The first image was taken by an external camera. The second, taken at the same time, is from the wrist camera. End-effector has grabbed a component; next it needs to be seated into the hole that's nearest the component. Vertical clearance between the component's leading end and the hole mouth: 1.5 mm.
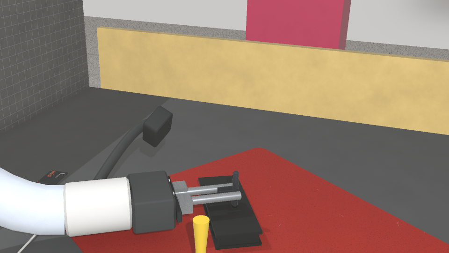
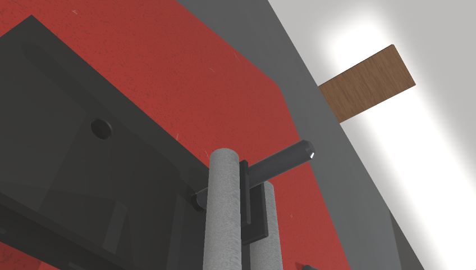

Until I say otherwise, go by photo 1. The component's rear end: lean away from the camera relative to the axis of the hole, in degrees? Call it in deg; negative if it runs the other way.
0
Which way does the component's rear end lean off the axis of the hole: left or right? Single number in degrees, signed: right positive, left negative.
0
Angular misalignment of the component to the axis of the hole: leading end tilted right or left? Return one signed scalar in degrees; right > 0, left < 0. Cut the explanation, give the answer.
0
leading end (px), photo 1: (234, 205)
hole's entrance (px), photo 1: (234, 206)
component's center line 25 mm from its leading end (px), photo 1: (235, 189)
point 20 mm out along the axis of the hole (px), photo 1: (235, 193)
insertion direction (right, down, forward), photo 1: [-0.03, 0.92, 0.38]
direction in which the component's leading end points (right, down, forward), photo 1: [-0.03, 0.92, 0.39]
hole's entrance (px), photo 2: (198, 202)
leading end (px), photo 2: (200, 201)
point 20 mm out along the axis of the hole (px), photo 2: (235, 184)
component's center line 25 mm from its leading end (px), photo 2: (249, 177)
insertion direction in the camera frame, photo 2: [-0.79, 0.45, 0.41]
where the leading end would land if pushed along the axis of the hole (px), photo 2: (198, 202)
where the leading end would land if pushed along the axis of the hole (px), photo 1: (234, 206)
